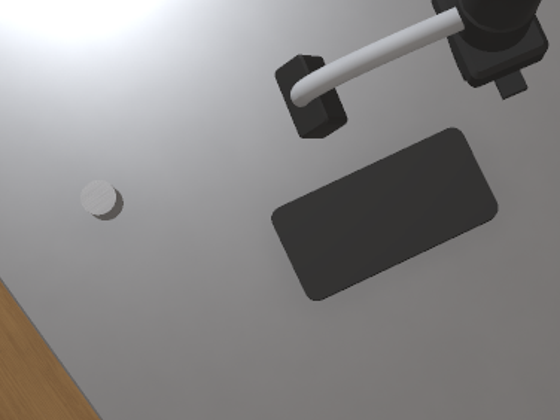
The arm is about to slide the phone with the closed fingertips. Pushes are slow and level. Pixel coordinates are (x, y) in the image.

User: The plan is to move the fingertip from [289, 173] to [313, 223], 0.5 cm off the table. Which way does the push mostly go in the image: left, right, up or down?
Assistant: down

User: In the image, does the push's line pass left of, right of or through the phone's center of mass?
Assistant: Left of it

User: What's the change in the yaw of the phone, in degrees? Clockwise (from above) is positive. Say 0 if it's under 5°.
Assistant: -14
